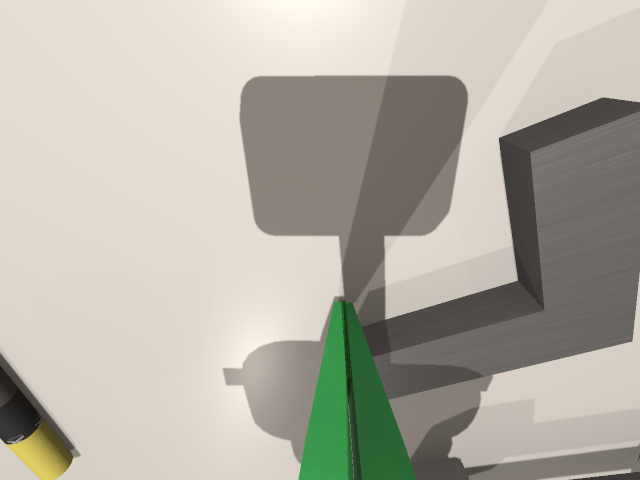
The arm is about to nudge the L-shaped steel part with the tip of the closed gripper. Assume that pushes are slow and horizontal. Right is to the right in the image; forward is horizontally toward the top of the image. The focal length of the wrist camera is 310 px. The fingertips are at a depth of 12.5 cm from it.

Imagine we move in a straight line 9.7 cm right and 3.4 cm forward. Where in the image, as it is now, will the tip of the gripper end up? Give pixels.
(628, 240)

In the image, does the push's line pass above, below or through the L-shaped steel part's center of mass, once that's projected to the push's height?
Above it

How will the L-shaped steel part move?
It slides, and turns clockwise by about 25° (seen from above).
